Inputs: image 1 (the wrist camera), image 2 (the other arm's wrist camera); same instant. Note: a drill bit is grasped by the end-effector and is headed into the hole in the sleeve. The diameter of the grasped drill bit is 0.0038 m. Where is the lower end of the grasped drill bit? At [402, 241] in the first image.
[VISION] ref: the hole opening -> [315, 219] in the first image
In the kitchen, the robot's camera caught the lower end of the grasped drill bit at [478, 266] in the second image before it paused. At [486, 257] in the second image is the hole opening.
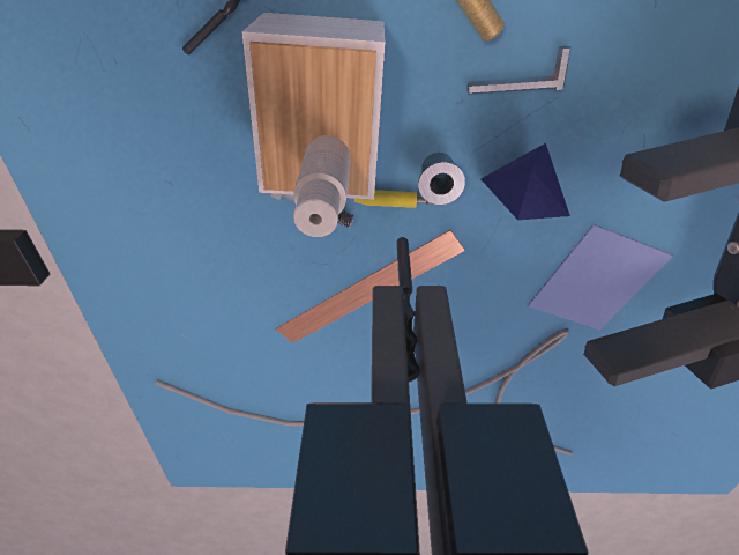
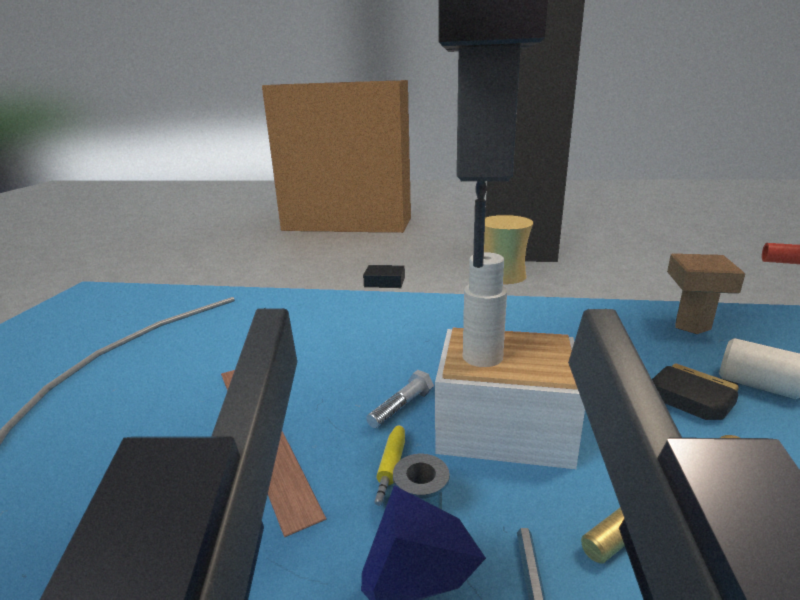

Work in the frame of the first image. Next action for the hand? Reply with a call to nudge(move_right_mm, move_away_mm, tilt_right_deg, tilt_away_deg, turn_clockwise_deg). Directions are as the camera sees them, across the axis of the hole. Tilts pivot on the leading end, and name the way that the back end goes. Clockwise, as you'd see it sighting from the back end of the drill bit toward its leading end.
nudge(-28.0, -2.0, 0, 0, 0)
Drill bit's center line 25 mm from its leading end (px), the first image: [406, 292]
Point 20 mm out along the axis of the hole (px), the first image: [307, 256]
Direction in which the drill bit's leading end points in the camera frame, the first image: [0.00, -0.62, 0.78]
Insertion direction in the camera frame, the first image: [0.00, -0.62, 0.78]
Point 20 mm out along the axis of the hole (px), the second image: [488, 210]
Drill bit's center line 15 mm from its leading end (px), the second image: [479, 226]
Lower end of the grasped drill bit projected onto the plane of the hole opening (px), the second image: [477, 282]
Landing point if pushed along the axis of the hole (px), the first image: [401, 230]
